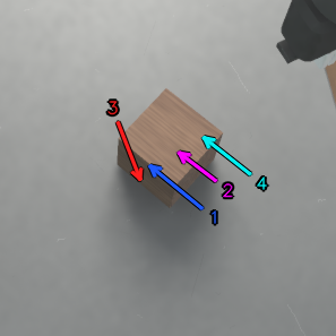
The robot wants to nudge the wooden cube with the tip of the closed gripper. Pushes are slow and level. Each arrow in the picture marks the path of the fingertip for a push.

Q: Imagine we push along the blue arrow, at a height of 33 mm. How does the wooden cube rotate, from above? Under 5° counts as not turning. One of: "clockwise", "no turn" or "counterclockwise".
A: clockwise

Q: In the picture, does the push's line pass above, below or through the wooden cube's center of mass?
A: Below it

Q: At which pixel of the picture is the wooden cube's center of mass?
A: [168, 149]

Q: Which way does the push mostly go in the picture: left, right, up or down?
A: left

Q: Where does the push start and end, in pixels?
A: From [201, 208] to [150, 166]
